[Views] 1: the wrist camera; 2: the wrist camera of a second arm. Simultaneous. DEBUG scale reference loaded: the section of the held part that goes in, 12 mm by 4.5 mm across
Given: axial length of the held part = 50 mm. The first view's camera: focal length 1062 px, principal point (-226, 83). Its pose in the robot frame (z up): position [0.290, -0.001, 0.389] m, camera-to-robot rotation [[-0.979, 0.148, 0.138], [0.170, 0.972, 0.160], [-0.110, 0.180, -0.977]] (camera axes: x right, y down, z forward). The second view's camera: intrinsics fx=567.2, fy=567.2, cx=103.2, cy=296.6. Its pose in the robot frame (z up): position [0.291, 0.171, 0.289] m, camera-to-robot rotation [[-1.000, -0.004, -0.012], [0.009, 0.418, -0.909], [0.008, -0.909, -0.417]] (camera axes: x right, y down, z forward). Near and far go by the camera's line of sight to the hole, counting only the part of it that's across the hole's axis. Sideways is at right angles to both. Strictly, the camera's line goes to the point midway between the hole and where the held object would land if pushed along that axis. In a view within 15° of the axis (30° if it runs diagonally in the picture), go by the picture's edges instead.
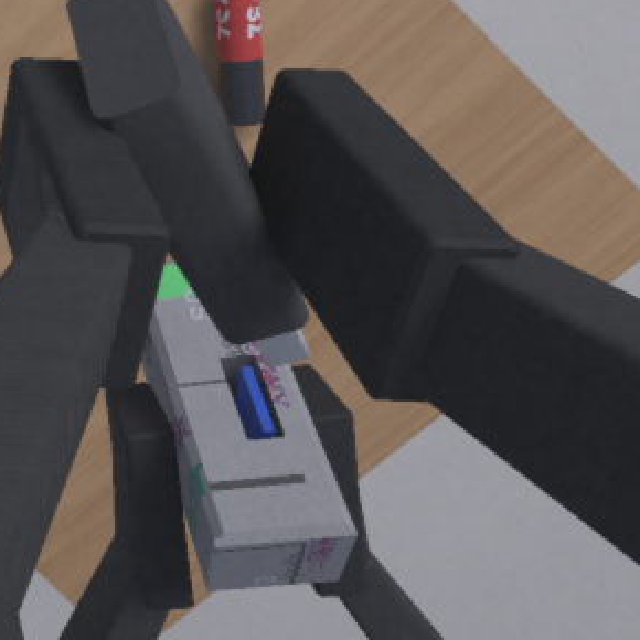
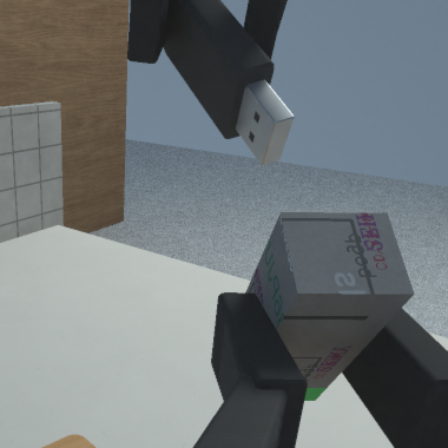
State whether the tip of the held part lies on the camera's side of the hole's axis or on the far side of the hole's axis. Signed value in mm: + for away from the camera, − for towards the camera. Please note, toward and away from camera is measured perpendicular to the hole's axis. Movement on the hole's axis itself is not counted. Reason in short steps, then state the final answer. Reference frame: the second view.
The second view: leading end at (277, 142), hole at (304, 272)
The first view: leading end at (274, 316), hole at (251, 396)
Let g be the gap along the axis, d the offset away from the second view's camera, and s the offset to the right in the second view
s ≈ 0.3 mm
In the second view it looks 26.9 mm out along the axis: 0.86 g - 0.52 d = 26.9
In the first view it looks 9.3 mm out along the axis: 0.5 g + 0.86 d + 0.04 s = 9.3
Solving: g = 28.0 mm, d = -5.5 mm
Answer: -5.5
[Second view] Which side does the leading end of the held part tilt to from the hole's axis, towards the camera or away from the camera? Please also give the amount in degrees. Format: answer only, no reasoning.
9° away
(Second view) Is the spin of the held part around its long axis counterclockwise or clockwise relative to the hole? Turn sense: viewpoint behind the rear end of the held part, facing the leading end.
Clockwise
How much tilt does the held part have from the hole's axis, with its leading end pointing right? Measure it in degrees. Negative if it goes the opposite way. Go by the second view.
19
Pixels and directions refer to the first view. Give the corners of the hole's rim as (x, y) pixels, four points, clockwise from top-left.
(218, 357), (254, 353), (286, 437), (247, 441)
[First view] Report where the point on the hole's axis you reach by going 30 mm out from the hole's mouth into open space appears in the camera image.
(278, 266)
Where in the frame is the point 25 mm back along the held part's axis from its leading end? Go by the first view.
(207, 198)
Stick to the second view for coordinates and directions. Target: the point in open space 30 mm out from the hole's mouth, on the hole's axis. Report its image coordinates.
(278, 154)
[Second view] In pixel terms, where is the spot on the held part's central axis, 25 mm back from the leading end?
(221, 67)
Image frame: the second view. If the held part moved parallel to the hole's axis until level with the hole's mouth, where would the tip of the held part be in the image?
(303, 256)
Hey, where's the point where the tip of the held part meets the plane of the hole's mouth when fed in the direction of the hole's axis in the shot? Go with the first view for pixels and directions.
(248, 434)
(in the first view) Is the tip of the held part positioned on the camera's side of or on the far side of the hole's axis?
Camera's side
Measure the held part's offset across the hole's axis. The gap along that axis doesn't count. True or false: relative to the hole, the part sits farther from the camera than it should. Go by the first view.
False
